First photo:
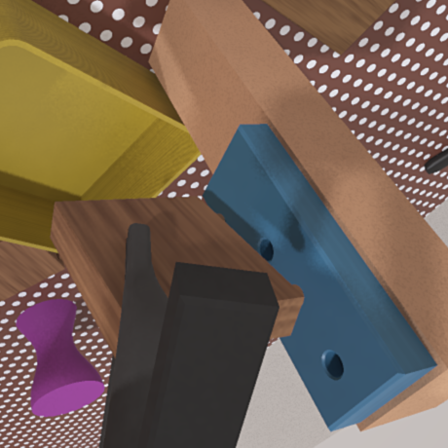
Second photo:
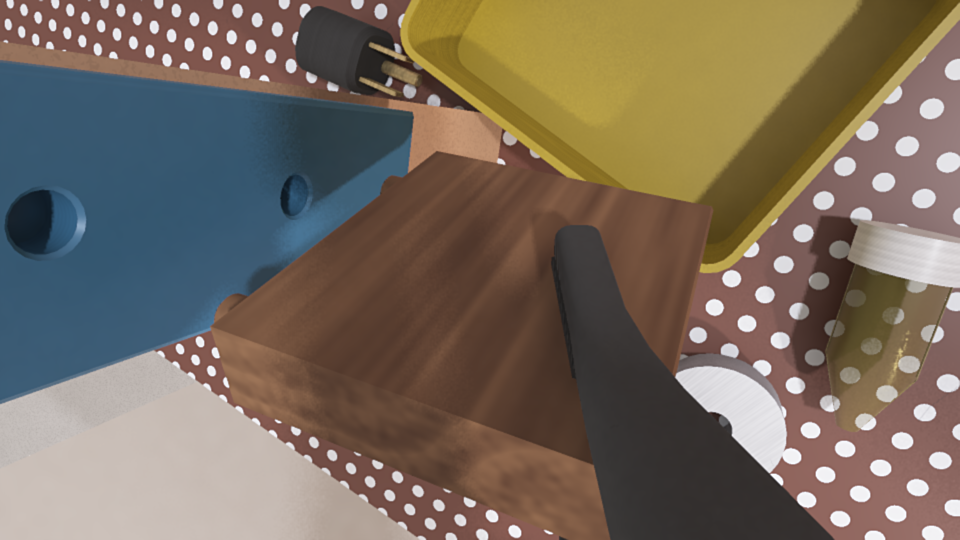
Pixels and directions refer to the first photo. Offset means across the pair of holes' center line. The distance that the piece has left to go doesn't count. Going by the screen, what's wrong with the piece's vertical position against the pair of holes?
It's high

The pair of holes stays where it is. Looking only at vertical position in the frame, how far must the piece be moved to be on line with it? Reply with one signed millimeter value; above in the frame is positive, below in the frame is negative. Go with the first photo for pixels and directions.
-16 mm

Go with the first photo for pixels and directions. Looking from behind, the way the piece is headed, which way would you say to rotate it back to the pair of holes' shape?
Clockwise.

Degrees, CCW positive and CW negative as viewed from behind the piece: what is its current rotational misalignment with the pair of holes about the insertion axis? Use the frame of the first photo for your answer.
20°

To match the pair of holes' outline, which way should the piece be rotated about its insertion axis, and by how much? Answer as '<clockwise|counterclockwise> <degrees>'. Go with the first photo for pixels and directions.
clockwise 20

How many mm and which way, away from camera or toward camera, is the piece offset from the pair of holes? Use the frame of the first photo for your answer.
3 mm away from the camera.

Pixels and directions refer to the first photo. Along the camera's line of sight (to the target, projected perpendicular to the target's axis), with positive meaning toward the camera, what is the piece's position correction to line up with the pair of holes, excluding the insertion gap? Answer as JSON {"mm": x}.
{"mm": 3}

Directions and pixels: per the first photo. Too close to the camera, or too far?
Too far.
